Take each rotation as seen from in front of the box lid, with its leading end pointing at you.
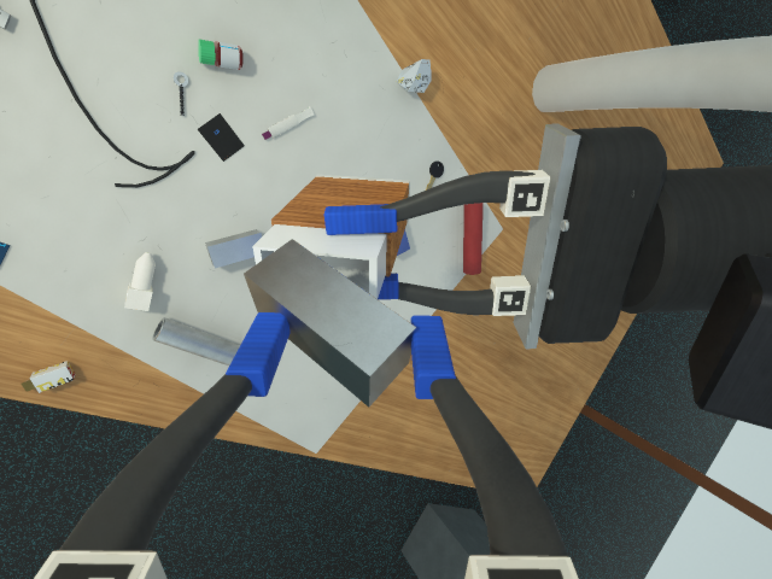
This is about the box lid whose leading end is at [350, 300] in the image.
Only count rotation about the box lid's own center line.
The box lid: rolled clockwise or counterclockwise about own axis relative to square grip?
Counterclockwise
